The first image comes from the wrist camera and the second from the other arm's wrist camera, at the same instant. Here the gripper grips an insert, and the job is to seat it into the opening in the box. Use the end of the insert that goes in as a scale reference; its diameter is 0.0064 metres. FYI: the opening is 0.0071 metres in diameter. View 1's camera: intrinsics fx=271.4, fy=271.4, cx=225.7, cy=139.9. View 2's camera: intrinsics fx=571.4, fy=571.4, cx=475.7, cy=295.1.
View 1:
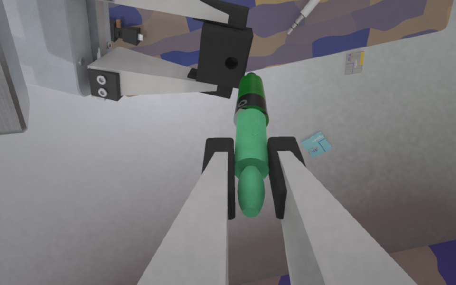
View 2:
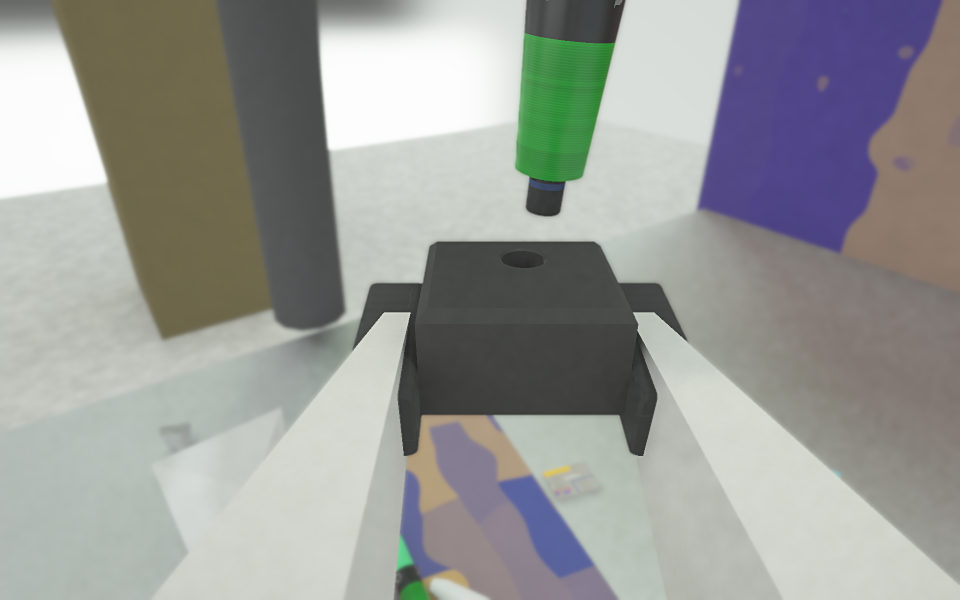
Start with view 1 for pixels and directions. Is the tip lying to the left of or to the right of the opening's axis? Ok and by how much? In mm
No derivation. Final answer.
Right, 10.3 mm
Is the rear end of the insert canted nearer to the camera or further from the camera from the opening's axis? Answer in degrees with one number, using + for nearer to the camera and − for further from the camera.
-4
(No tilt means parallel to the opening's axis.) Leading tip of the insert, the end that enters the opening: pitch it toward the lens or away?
Away
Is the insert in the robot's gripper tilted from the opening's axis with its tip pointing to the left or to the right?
Right
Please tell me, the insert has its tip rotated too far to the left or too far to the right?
Too far to the right.
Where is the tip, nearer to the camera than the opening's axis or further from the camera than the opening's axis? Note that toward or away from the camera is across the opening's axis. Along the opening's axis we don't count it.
Further
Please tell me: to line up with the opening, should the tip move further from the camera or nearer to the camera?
Nearer
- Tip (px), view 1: (251, 77)
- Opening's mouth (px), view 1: (231, 63)
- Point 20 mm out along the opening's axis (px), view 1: (231, 78)
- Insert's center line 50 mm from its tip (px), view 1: (251, 135)
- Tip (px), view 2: (542, 210)
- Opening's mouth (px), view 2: (523, 257)
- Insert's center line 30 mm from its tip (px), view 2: (571, 25)
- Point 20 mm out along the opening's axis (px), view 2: (528, 133)
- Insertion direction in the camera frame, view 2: [0.00, 0.88, 0.48]
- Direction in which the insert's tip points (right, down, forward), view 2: [-0.09, 0.86, 0.50]
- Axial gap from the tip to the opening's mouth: 3.9 mm
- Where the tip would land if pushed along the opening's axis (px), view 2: (541, 230)
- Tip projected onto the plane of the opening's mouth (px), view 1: (250, 74)
